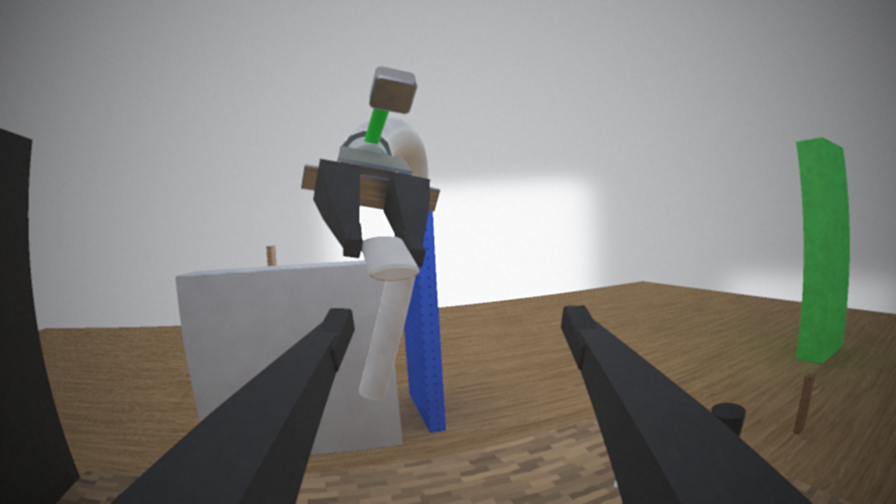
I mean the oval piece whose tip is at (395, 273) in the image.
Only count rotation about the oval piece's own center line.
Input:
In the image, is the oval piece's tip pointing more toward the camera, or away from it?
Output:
Toward

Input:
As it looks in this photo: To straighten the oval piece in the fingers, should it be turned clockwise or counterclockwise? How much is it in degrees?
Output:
Clockwise, 10°
